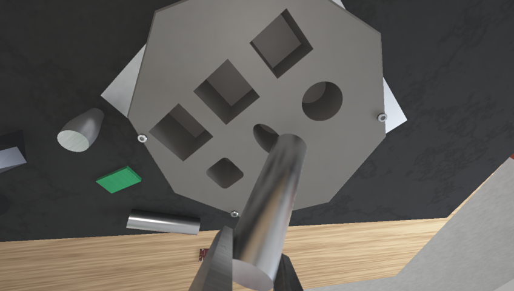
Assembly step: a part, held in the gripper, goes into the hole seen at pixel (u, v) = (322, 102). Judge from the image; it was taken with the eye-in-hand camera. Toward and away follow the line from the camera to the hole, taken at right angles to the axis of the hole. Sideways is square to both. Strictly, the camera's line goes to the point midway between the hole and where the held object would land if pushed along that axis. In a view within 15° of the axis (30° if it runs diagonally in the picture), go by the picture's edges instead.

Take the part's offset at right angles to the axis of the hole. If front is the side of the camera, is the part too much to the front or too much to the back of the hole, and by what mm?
Too much to the back, 10.7 mm.
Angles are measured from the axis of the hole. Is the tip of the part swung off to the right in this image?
Yes.
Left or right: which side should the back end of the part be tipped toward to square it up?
Right
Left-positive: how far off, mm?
30.6 mm
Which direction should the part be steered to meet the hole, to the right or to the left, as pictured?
It should be steered to the right.
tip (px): [290, 147]
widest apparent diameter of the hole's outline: 43 px
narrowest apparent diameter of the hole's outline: 37 px
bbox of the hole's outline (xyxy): [301, 81, 342, 121]
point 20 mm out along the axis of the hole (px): [331, 112]
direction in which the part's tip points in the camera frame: [0.31, -0.58, 0.75]
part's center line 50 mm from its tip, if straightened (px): [306, 203]
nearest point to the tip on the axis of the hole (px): [329, 110]
